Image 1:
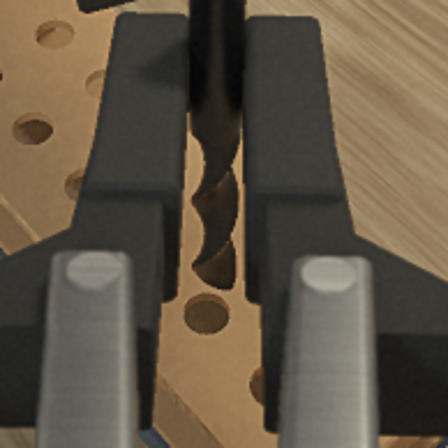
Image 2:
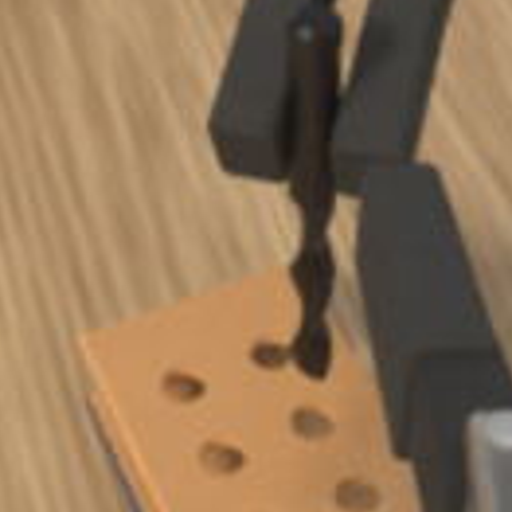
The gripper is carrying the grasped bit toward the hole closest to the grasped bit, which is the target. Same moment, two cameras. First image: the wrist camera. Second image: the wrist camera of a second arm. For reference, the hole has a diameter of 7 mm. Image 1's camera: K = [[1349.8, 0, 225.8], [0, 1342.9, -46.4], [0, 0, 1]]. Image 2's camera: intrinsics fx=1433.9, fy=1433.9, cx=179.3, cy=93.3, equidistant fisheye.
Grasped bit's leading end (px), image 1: [213, 277]
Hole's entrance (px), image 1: [206, 313]
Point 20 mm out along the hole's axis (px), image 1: [208, 237]
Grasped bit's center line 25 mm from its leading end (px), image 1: [215, 175]
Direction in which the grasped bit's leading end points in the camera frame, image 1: [-0.01, 0.70, 0.71]
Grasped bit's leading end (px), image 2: [309, 367]
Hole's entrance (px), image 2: [313, 421]
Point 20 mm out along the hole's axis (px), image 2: [314, 338]
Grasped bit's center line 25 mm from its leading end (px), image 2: [312, 249]
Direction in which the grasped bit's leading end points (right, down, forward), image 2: [0.05, 0.77, 0.64]
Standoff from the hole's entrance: 11.6 mm
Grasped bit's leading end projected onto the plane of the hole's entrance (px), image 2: [309, 414]
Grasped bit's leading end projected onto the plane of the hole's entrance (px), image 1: [212, 320]

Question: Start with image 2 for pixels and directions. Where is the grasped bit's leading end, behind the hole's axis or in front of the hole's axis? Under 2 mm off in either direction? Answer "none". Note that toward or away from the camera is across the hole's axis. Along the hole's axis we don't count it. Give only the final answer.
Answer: none

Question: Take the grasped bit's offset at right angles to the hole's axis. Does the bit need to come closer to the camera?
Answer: Yes.

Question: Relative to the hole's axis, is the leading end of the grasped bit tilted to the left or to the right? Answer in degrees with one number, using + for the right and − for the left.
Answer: -1

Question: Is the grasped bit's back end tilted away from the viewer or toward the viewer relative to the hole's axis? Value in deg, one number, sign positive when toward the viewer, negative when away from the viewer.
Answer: -1

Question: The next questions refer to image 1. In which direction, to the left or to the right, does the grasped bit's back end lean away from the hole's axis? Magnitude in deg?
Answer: 0°
